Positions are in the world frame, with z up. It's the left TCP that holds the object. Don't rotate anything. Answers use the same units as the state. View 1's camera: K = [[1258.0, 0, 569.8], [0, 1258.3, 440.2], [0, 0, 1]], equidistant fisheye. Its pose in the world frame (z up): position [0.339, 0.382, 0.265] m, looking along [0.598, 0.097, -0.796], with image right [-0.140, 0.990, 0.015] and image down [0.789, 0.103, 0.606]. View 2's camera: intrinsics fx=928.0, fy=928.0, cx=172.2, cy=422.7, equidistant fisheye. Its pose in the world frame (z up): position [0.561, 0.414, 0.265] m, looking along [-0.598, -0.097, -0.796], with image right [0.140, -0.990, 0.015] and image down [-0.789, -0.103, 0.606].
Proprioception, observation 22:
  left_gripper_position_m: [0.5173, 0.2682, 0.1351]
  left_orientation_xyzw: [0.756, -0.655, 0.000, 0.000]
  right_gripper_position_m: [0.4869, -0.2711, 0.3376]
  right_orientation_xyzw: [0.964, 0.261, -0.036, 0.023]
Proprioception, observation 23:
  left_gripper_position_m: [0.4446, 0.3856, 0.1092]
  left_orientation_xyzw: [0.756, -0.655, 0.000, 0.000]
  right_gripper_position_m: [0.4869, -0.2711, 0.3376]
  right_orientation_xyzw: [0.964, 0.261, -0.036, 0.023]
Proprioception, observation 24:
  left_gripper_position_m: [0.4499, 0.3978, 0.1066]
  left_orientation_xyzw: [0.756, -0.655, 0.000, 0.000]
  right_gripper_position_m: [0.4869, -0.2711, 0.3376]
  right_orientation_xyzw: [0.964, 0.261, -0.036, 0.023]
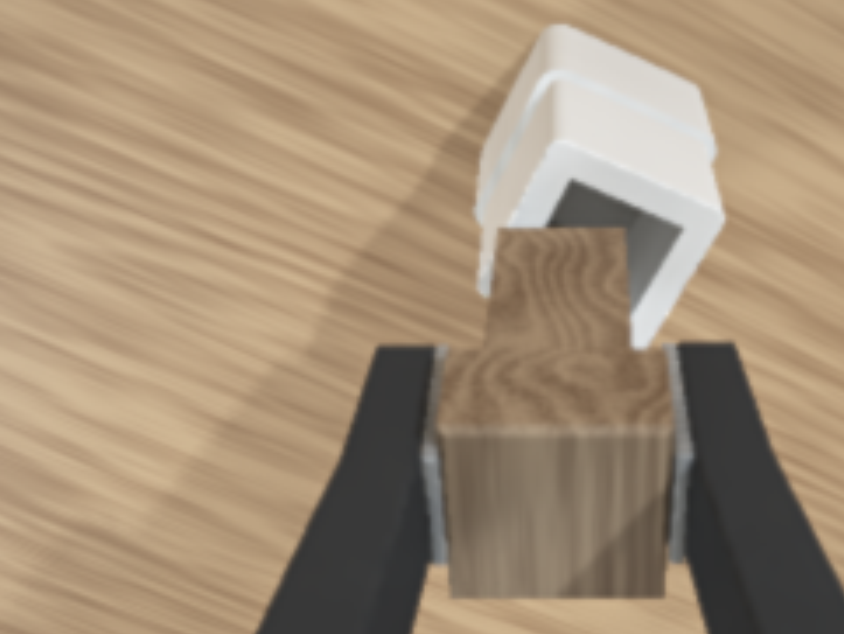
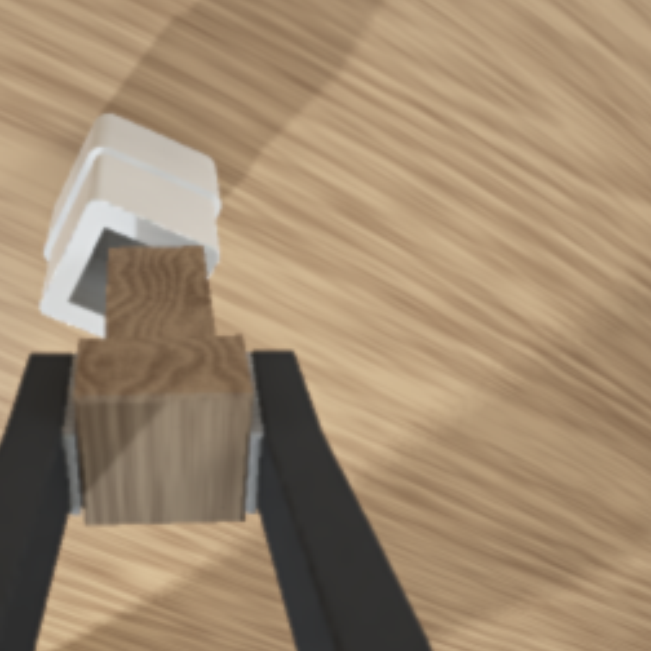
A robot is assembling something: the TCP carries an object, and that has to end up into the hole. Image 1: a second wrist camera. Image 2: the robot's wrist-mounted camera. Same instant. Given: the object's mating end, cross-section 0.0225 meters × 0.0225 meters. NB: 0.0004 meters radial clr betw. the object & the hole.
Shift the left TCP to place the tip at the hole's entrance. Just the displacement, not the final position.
[-0.0032, 0.0068, -0.0069]
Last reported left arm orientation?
[0.756, -0.655, 0.000, 0.000]
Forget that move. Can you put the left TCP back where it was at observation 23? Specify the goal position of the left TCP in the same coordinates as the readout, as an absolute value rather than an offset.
[0.4446, 0.3856, 0.1092]
